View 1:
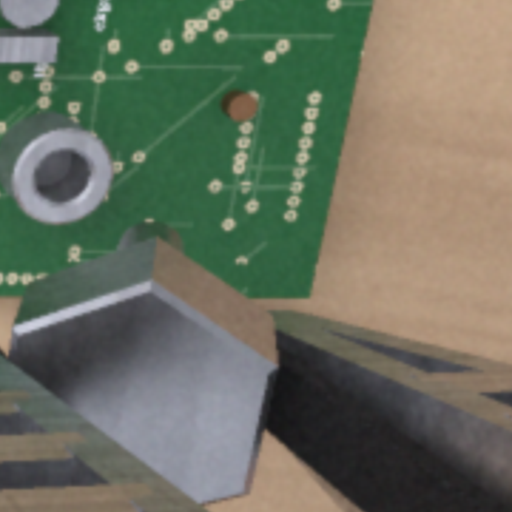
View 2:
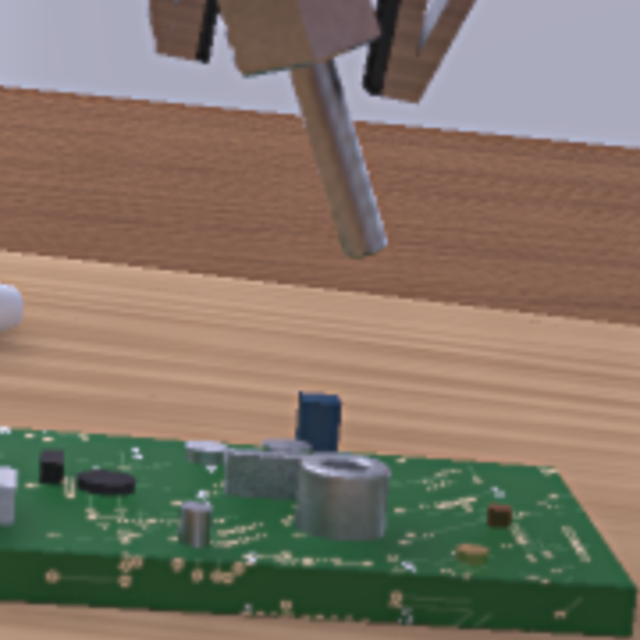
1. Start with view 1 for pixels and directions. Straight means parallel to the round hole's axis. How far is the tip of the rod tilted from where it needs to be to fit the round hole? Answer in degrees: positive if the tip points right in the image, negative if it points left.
+22°

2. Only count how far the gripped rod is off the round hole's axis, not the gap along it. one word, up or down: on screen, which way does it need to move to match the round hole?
down

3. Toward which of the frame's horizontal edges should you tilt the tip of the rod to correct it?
Toward the bottom edge

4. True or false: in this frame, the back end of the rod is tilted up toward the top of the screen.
False

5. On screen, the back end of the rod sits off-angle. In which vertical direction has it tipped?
Down
